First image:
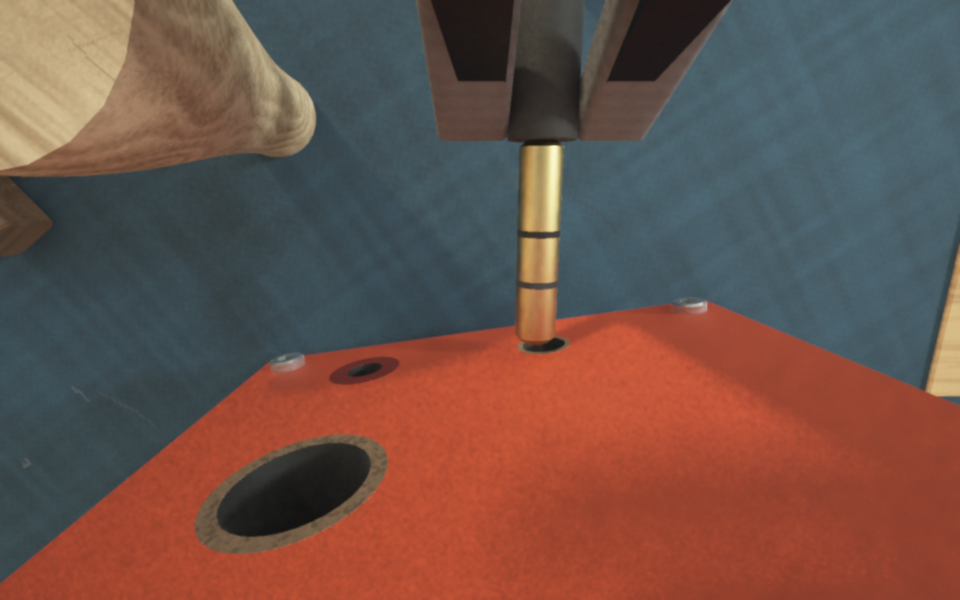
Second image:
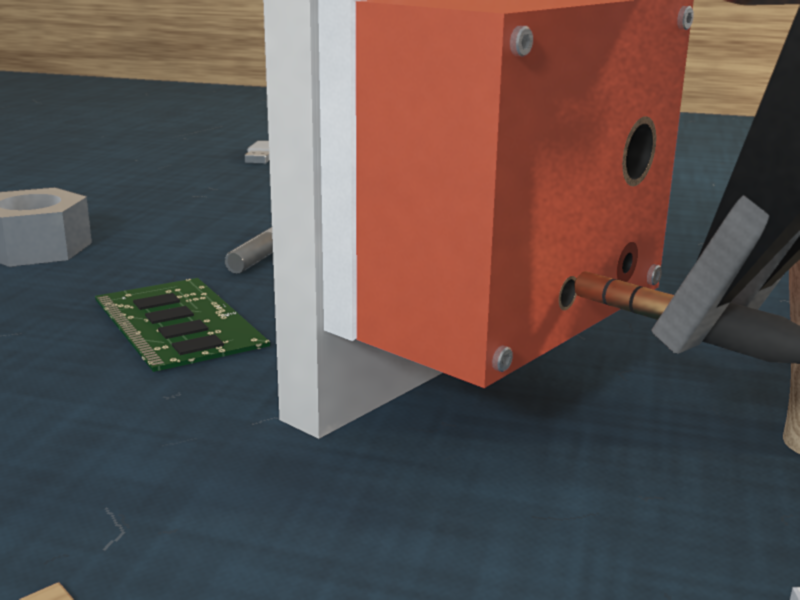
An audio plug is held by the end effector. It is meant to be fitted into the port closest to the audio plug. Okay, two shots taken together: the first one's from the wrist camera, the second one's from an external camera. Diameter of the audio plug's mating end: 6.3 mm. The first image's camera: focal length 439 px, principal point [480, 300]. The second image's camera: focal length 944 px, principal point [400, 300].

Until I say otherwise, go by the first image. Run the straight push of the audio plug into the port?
Not yet. Tilt the audio plug's rear end 8° to the left, pivoting on its tip. Move the audio plug 1.3 mm to the right and 2.9 mm away from the viewer. Then guide it straight in.
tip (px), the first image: [534, 339]
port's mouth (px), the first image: [543, 344]
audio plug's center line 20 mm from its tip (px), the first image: [539, 212]
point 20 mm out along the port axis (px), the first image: [530, 224]
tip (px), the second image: [579, 283]
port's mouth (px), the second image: [568, 293]
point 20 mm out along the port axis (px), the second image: [643, 314]
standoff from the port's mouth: 2.0 mm
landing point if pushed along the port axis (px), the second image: [572, 281]
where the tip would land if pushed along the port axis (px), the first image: [536, 351]
